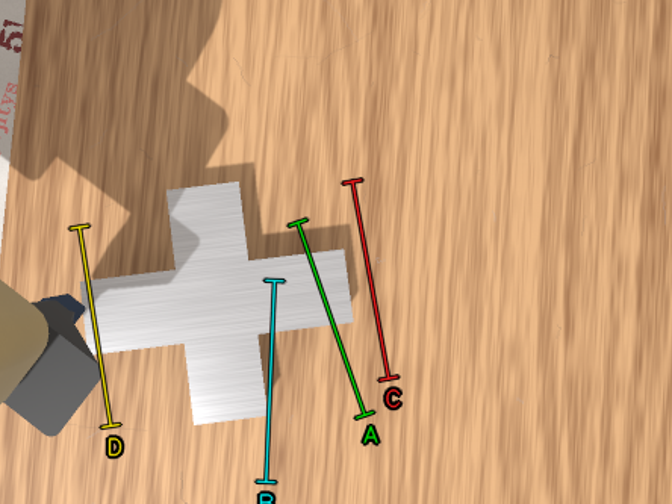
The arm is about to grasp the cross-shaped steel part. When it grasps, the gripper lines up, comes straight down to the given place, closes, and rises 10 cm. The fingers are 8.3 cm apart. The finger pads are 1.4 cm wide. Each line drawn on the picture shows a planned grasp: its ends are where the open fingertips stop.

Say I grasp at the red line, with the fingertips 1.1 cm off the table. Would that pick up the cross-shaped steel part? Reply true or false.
false
